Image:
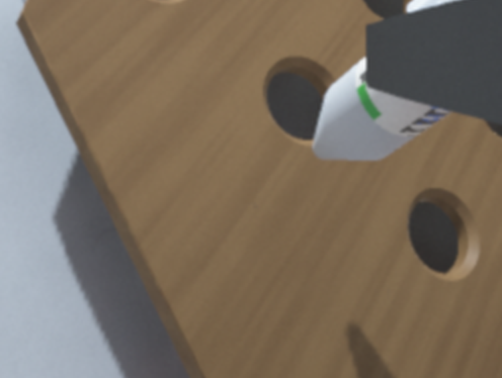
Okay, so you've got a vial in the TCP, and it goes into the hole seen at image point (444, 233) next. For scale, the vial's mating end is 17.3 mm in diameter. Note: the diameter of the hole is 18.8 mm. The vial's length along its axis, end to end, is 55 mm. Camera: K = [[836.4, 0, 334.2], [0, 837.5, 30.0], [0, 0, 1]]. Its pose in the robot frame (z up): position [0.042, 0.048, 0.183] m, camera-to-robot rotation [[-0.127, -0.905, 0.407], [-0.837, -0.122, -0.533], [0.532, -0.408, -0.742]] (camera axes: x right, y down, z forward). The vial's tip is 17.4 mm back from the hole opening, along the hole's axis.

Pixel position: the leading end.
(321, 149)

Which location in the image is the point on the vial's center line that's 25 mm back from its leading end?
(388, 98)

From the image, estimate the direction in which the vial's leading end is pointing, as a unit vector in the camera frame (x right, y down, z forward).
[-0.51, 0.48, 0.71]

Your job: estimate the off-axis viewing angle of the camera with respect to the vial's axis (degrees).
39°

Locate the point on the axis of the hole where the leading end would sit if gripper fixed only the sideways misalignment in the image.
(491, 215)

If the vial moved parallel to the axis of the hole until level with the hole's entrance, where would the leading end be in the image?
(281, 173)

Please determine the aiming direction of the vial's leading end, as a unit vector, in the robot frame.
[-0.08, -0.01, -1.00]

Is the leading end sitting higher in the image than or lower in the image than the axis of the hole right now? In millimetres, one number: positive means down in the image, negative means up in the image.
-28

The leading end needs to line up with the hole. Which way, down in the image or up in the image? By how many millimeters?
down, 28 mm

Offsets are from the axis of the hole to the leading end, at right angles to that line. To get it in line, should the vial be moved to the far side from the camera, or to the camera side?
To the far side from the camera, 37 mm.

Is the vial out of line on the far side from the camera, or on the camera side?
On the camera side, 37 mm.

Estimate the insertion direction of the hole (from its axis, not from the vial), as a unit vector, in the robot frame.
[0.00, 0.00, -1.00]

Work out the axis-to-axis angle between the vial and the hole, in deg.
5°
